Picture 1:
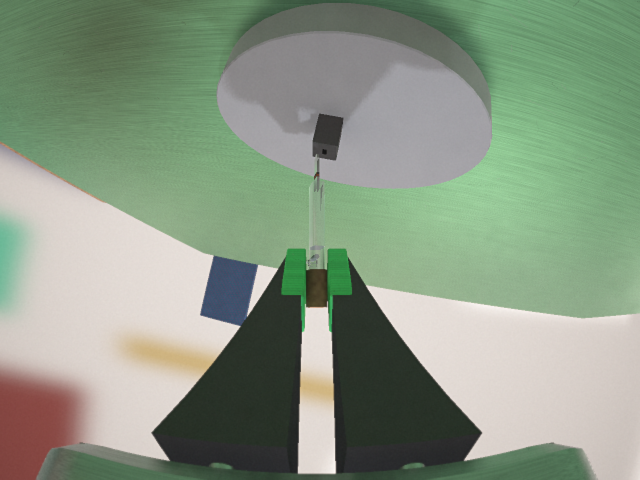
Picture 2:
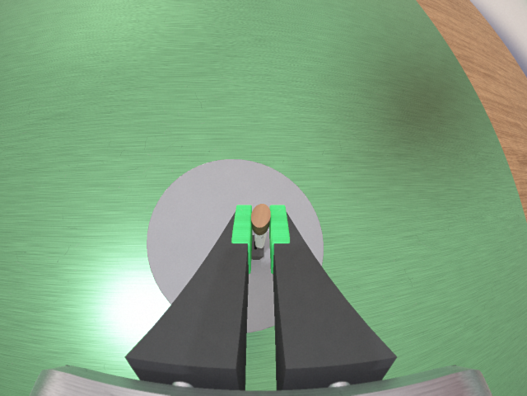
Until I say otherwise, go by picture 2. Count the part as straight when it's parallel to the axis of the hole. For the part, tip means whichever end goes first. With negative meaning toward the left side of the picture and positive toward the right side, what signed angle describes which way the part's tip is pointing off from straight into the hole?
+11°
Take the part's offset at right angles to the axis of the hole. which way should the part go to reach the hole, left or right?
left
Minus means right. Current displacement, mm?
-3.3 mm
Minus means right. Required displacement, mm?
3.3 mm
